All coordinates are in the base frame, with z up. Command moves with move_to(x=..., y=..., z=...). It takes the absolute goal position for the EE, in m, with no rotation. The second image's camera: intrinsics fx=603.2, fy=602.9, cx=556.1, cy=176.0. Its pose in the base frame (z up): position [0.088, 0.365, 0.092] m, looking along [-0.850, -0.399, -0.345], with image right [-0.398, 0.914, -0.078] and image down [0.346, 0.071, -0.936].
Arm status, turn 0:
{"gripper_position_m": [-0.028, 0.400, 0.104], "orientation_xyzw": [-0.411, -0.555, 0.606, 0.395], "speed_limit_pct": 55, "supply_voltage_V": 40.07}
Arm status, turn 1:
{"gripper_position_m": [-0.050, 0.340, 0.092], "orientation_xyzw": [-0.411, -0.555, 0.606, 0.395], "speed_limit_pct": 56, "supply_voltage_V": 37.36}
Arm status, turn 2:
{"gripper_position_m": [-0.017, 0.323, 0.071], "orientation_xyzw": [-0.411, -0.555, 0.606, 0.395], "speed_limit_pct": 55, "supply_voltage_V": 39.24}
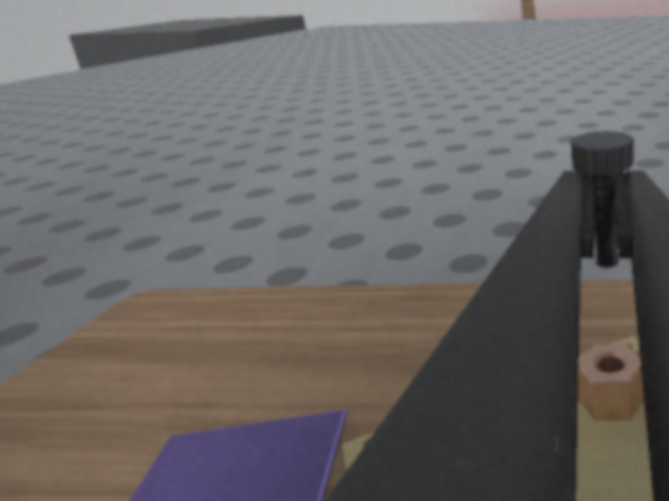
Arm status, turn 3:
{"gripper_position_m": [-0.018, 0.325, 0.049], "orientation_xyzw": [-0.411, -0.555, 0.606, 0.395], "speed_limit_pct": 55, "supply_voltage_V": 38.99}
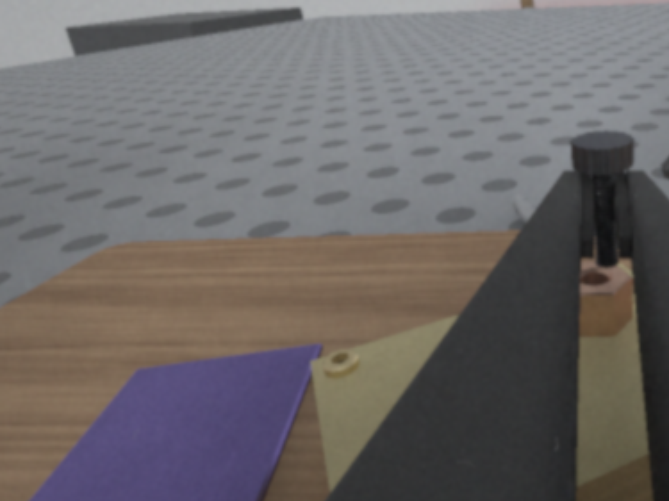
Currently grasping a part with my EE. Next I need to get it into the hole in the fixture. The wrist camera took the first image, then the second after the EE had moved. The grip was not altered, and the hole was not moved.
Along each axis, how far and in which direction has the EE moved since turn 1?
[0.032, -0.015, -0.043]

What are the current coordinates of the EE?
[-0.018, 0.325, 0.049]
